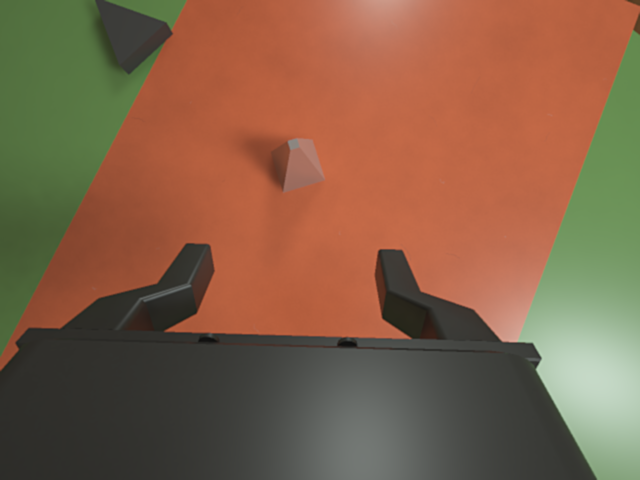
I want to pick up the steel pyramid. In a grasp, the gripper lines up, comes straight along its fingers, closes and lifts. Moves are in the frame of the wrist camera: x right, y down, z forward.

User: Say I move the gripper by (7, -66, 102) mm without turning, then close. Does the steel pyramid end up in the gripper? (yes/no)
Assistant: yes
